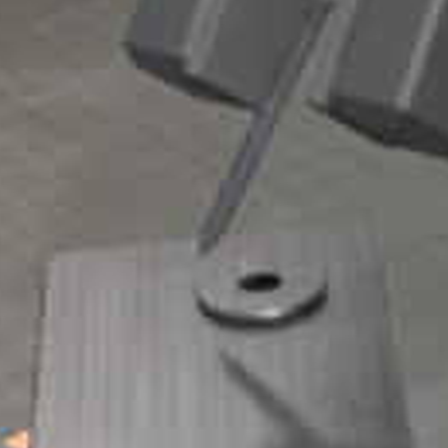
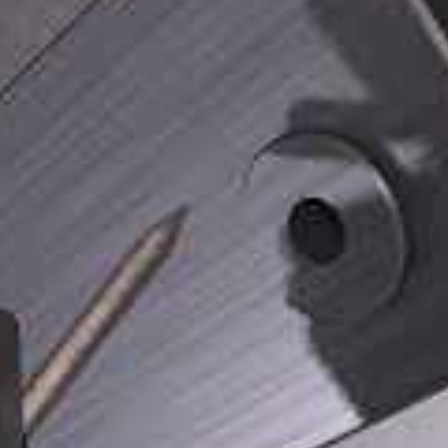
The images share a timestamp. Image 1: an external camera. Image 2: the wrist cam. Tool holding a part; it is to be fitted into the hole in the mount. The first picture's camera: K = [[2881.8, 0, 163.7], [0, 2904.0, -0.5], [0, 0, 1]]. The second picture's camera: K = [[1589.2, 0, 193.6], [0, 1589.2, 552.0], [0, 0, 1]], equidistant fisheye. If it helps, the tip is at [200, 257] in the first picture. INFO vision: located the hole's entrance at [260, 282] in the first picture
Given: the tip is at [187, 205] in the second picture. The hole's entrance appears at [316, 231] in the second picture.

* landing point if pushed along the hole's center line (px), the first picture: [206, 305]
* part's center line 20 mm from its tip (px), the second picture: [38, 398]
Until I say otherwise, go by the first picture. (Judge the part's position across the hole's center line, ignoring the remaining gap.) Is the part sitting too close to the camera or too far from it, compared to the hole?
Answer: Too close
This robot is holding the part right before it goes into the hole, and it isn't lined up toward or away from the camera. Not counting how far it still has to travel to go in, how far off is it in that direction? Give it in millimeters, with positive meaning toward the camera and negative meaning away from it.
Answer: +4.3 mm
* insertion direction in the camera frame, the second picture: [0.64, -0.42, 0.64]
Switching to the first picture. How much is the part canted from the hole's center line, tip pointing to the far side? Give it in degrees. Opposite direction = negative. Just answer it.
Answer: 25
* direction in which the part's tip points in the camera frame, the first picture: [-0.29, 0.68, 0.68]
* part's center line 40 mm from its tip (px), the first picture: [305, 36]
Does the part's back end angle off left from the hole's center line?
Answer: no
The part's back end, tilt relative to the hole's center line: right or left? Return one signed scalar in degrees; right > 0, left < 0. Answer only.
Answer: 22
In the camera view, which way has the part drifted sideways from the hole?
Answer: To the left
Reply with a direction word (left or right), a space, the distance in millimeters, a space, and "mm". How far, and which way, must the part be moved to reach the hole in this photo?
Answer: right 7.0 mm
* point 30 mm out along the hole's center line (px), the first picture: [235, 60]
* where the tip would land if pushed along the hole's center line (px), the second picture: [239, 183]
